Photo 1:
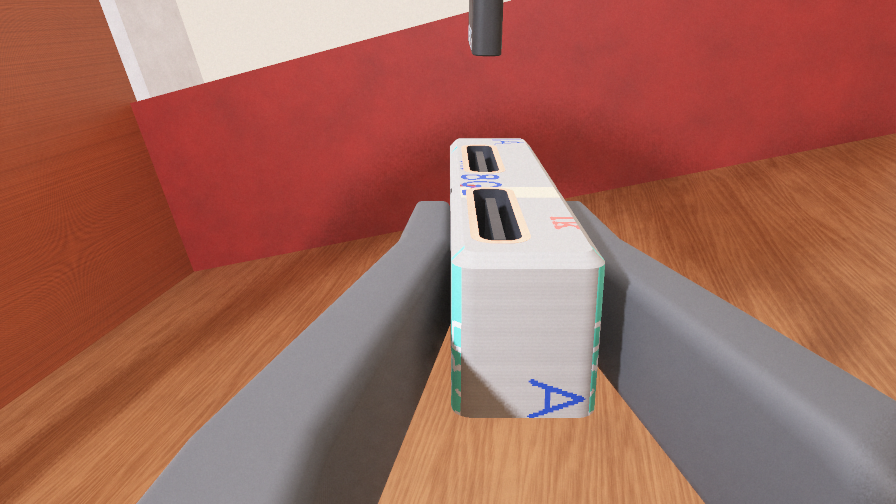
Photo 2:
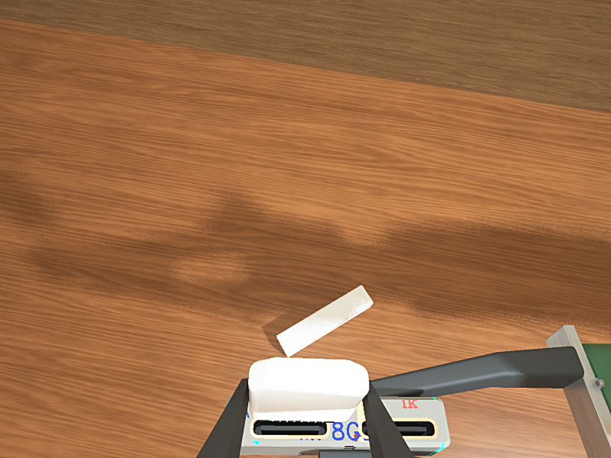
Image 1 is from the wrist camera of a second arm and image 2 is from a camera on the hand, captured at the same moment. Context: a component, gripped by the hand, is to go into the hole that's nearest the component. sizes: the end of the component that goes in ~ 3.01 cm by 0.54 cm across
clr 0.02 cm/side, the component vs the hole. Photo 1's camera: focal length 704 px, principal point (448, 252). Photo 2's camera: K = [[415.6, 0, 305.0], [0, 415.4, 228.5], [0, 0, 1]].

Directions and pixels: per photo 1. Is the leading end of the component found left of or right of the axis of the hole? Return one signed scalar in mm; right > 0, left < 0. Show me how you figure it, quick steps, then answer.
Tip at (483, 47), hole at (481, 157)
Gap along the axis ≈ 22.6 mm
Pushed straight in, it lands at (481, 159)
Its miss has a component of 0.3 px right
Scale that way ≈ 4.72 px/mm
Offset = 0.3 / 4.72 = 0.1 mm
Final answer: +0.1
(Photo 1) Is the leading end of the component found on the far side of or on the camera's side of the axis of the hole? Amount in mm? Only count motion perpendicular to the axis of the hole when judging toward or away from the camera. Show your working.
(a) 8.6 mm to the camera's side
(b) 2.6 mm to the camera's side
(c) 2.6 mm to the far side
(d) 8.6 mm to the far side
Tip at (483, 47), hole at (481, 157)
Gap along the axis ≈ 22.6 mm
Pushed straight in, it lands at (481, 159)
Its miss has a component of 2.3 px towards the camera
Scale that way ≈ 0.88 px/mm
Offset = 2.3 / 0.88 = 2.6 mm
Final answer: b
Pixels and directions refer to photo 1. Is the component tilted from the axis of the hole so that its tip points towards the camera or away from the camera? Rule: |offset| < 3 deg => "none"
Away
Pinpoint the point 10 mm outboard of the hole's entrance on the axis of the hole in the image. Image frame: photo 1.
(482, 110)
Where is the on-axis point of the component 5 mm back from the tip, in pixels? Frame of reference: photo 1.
(484, 21)
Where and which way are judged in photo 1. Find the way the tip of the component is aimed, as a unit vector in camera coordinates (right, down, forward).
[-0.01, 0.93, 0.37]
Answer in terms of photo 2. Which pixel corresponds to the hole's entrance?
(290, 427)
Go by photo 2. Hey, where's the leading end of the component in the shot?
(297, 414)
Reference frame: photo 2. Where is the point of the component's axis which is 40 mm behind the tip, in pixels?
(309, 379)
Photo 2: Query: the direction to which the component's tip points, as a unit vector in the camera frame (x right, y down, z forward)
[-0.10, 0.61, 0.79]
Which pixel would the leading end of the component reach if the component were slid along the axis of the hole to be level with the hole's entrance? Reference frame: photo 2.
(296, 427)
